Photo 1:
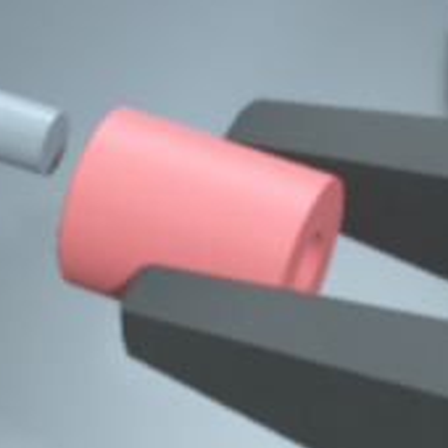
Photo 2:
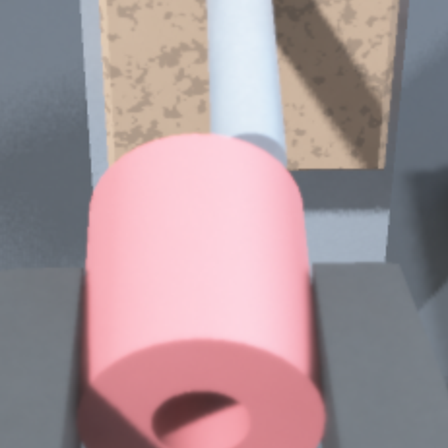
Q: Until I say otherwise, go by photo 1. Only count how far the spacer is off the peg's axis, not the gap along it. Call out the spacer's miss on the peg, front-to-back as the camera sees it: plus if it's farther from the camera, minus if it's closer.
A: -3.0 mm

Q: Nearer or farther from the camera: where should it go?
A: farther

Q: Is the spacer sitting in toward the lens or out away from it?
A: in

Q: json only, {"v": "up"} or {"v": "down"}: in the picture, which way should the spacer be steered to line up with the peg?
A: {"v": "up"}

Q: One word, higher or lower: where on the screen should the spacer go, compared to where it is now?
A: higher

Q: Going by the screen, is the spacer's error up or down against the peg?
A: The error is down on the screen.
